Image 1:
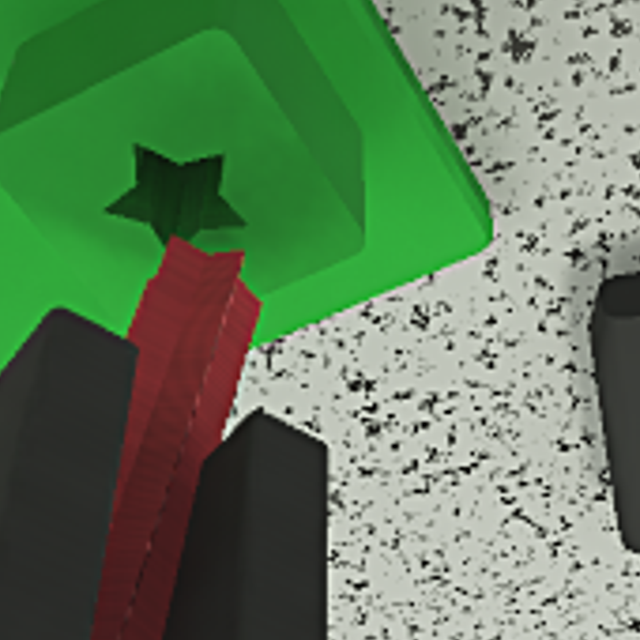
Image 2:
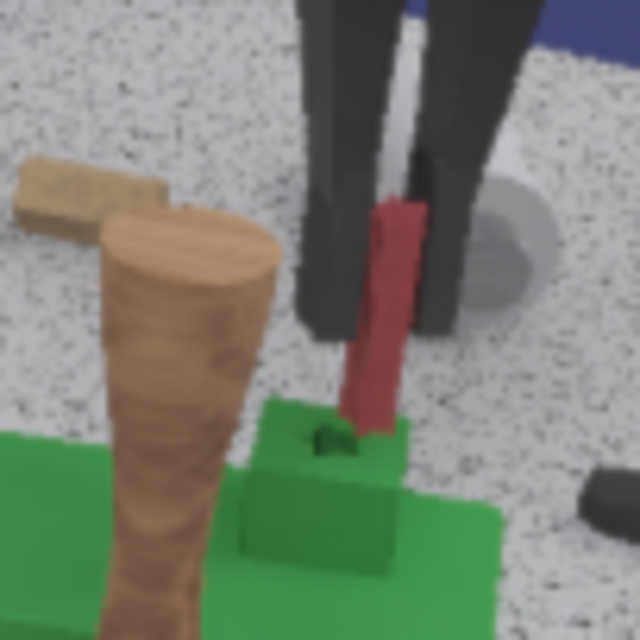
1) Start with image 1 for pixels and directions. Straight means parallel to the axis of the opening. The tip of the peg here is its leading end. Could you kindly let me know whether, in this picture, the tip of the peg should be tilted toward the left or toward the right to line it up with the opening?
The tip should be tilted toward the left.
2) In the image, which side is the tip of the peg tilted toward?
Right
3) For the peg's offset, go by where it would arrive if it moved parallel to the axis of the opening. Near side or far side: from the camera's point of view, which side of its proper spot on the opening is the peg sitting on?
Far side
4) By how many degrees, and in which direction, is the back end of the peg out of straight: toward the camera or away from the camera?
7°, away from the camera
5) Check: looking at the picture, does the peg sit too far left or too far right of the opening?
Too far right
